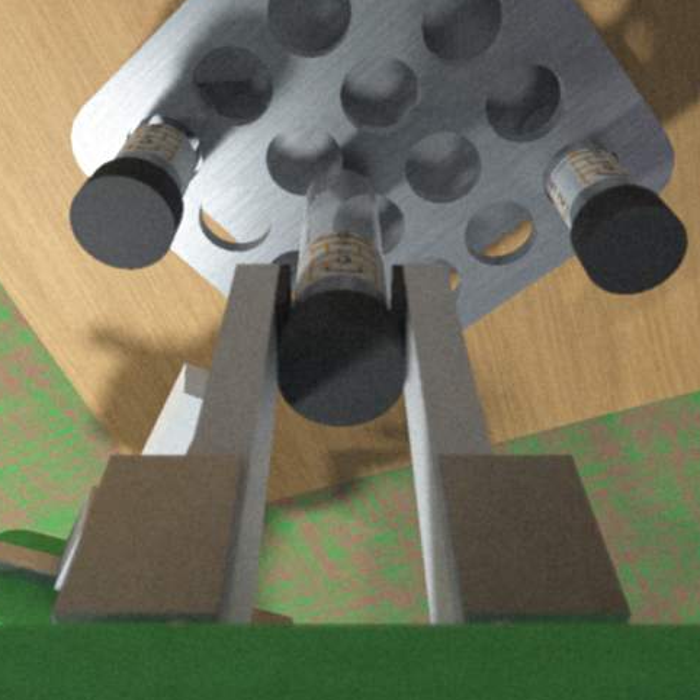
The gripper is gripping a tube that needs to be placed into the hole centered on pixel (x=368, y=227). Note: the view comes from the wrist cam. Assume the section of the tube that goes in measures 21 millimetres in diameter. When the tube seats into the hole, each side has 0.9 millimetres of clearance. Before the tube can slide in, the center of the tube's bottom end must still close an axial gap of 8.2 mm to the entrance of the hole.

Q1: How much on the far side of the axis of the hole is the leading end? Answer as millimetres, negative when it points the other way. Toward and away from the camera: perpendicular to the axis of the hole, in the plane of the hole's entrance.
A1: -13.1
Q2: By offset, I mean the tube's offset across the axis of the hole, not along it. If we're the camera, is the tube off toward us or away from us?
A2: toward us
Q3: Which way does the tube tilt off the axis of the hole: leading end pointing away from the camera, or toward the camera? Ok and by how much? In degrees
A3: Away, 1.2°
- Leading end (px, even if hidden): [340, 201]
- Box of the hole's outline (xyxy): [332, 193, 405, 258]
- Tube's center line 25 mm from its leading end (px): [340, 239]
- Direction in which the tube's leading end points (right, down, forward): [0.00, -0.50, 0.87]
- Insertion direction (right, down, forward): [0.00, -0.52, 0.86]
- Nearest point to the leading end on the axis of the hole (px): [369, 239]
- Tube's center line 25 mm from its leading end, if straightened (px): [340, 241]
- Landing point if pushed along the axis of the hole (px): [340, 189]
